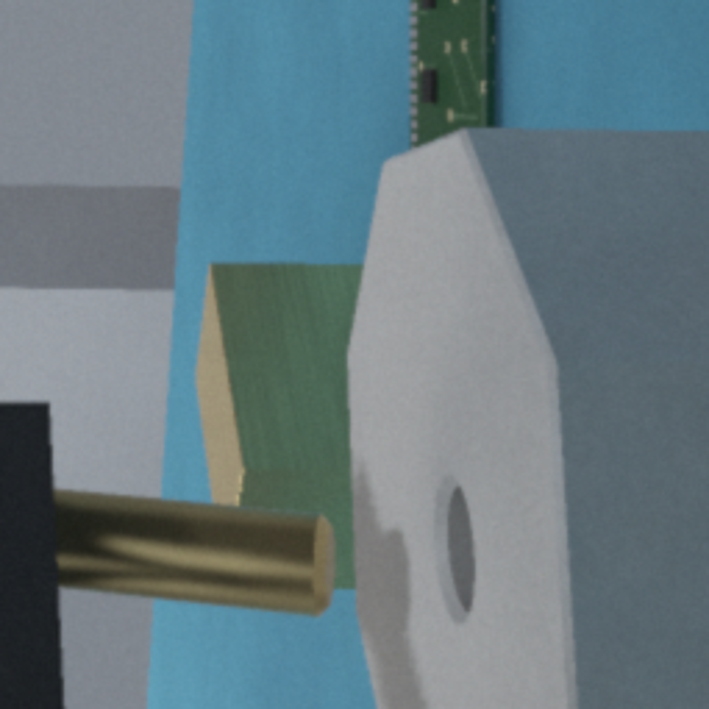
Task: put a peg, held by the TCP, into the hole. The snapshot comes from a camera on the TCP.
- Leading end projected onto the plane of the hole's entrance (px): [407, 567]
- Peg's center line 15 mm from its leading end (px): [134, 545]
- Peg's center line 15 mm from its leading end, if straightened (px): [130, 563]
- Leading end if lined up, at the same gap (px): [368, 547]
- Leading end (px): [330, 566]
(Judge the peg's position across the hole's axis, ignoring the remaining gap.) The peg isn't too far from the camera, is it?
Yes, it is.
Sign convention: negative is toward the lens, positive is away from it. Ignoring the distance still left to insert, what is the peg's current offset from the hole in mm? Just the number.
12.9
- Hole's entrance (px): [453, 548]
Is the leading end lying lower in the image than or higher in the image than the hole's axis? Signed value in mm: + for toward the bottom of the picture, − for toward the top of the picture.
1.3
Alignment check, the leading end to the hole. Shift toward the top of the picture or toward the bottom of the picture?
Up
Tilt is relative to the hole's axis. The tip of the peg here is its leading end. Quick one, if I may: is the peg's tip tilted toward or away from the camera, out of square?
Toward
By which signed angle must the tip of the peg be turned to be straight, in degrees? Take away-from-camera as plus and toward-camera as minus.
+18.2°
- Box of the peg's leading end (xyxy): [325, 526, 334, 606]
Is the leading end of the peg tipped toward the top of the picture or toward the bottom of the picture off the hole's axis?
Down
